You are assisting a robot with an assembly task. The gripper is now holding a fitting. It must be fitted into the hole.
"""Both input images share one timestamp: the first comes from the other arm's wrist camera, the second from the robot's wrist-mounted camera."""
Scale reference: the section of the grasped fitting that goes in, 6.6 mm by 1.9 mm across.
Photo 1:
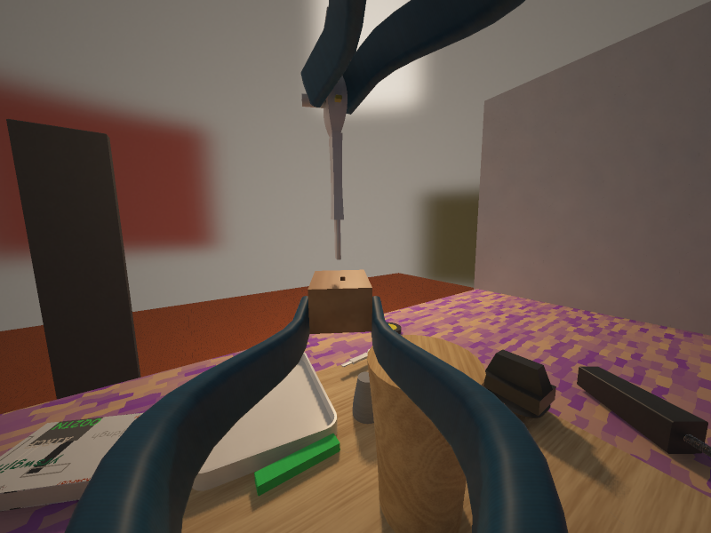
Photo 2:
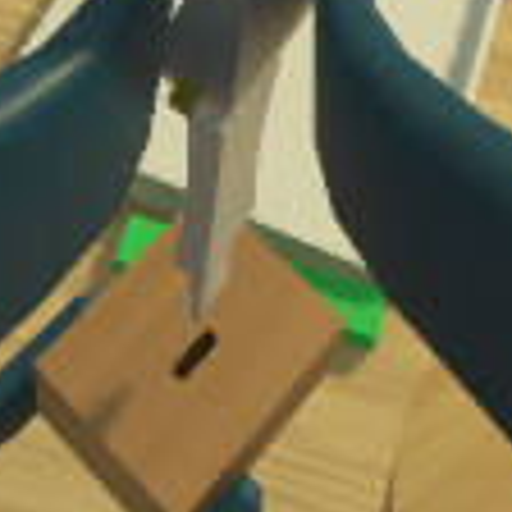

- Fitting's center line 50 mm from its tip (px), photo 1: (335, 133)
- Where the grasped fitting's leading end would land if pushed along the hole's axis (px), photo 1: (338, 276)
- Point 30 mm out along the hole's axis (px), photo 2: (209, 248)
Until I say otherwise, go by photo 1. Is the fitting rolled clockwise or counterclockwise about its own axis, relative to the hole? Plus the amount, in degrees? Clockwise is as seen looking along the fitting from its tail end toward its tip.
Counterclockwise, 9 degrees
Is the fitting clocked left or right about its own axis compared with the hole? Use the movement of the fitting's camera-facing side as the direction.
Right
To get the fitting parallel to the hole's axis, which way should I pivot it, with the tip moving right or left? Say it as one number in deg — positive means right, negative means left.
0
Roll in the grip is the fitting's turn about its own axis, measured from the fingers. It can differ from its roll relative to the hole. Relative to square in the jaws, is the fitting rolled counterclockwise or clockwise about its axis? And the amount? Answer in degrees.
Clockwise, 31 degrees
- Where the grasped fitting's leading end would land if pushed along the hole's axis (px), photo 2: (202, 323)
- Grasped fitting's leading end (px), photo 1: (338, 258)
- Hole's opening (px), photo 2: (195, 354)
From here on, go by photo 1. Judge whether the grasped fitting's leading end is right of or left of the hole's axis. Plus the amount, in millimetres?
Left, 1.9 mm
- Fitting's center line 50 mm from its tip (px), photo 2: (236, 74)
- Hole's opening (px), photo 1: (342, 278)
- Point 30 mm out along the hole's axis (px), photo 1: (341, 206)
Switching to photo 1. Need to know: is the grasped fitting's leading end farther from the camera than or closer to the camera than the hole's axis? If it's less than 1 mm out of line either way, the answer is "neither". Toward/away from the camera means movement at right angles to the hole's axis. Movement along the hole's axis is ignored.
Farther
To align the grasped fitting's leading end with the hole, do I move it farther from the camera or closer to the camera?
Closer
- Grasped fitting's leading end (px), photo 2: (205, 296)
